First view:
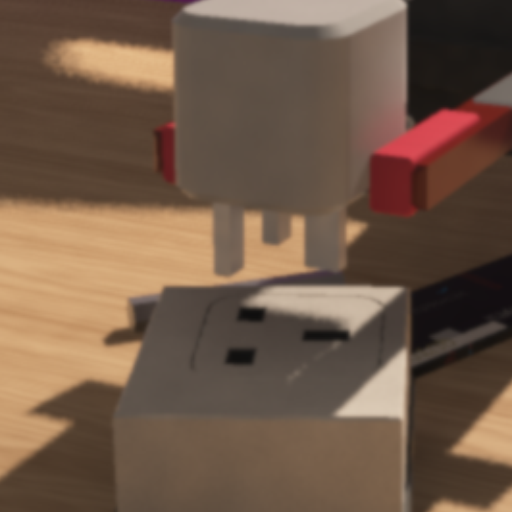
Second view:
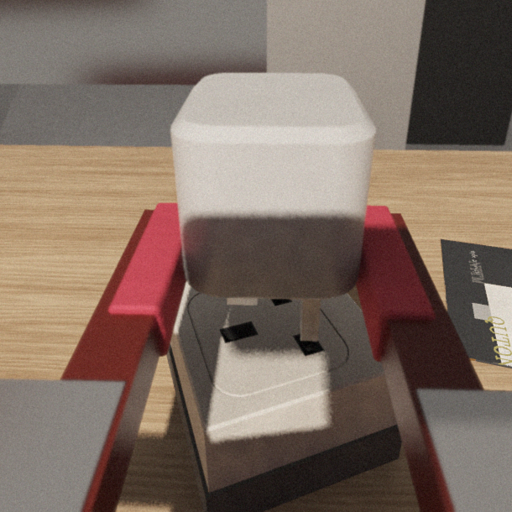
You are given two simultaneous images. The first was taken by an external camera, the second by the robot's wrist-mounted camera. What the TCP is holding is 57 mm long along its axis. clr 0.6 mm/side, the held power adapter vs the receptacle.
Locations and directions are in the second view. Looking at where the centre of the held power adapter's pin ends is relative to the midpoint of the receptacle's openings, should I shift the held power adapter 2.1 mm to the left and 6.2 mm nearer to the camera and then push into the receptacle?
Not yet. That move goes the wrong way. Swing the held power adapter's back end 2.2° further from the camera, pivoting on its leading end. Turn it 21.7° anticlockwise, as seen from its back end. Shift the held power adapter 2.1 mm to the left and 6.2 mm further from the camera. Then push it straight in.
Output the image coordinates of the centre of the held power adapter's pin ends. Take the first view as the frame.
(293, 262)
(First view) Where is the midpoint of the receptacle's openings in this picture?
(291, 335)
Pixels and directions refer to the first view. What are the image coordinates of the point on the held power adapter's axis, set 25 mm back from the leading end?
(292, 150)
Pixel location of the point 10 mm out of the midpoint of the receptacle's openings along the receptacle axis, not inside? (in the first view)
(290, 291)
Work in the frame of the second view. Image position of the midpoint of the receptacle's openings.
(263, 325)
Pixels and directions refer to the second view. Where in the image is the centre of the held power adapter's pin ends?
(270, 301)
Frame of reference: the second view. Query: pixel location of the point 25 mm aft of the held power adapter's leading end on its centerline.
(271, 222)
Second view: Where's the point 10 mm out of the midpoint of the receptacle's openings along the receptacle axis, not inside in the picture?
(262, 298)
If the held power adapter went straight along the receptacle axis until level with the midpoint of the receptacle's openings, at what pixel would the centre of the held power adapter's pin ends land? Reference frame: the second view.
(270, 340)
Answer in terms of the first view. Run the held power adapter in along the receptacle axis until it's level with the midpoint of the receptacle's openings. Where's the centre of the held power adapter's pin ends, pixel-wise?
(294, 322)
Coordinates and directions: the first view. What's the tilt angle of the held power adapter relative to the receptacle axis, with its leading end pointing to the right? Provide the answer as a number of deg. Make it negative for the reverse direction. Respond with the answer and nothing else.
-0.7
